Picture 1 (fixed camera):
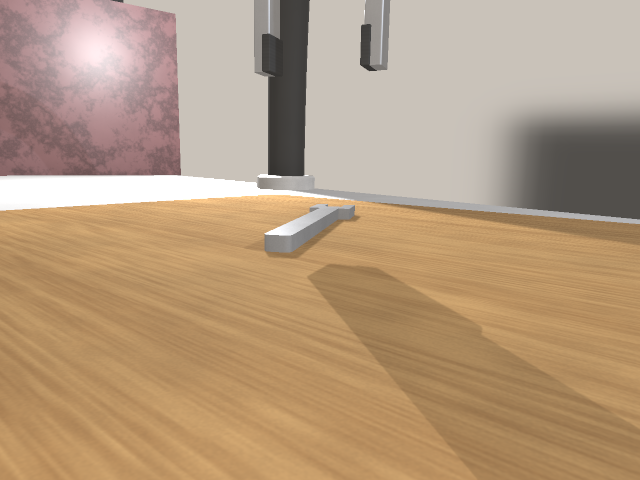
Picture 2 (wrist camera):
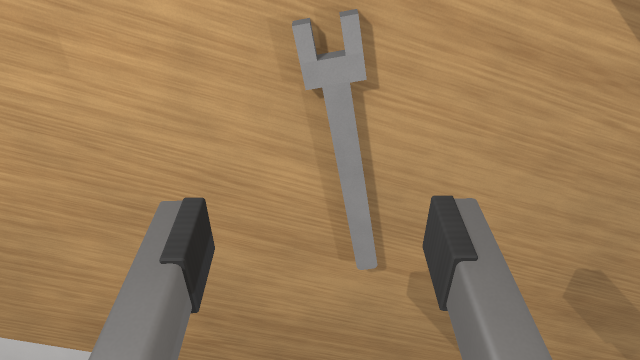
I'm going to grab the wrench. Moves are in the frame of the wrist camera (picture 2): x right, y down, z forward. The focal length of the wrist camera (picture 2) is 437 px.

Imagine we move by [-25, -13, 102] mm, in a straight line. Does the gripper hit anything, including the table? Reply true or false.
false

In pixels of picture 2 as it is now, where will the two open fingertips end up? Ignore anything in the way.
[211, 181] and [334, 180]

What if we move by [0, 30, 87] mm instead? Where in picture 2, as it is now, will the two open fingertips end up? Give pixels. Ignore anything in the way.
[253, 265] and [384, 263]

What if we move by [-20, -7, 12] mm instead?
[160, 199] and [359, 197]

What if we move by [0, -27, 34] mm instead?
[232, 144] and [405, 143]

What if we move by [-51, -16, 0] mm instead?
[45, 171] and [260, 169]
